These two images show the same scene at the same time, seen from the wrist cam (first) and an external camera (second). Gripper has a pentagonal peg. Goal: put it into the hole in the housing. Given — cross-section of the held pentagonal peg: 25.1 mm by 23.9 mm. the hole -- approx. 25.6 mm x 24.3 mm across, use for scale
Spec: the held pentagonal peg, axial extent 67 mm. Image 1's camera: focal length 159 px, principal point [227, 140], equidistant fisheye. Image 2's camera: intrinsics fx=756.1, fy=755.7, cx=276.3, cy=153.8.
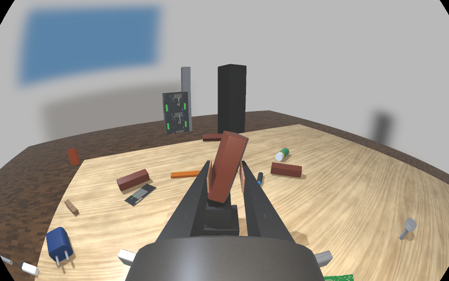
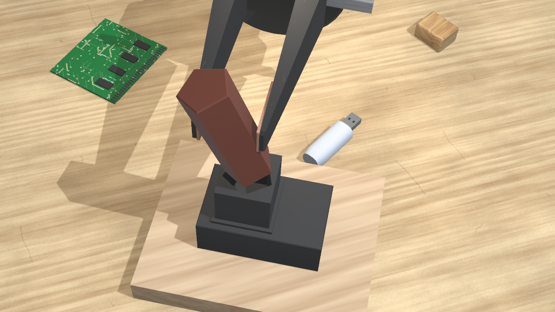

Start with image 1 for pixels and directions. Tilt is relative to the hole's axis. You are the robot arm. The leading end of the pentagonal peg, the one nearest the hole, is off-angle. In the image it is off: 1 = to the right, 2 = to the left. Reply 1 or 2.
2
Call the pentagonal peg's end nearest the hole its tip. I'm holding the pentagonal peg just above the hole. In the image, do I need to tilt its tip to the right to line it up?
Yes
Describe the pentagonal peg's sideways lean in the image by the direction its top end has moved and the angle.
Right, 17.4°
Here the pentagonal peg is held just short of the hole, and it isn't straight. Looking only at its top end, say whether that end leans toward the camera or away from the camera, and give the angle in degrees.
Away from the camera, 6.6°
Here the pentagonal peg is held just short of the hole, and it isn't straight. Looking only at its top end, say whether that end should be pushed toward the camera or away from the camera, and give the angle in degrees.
Toward the camera, 6.6°
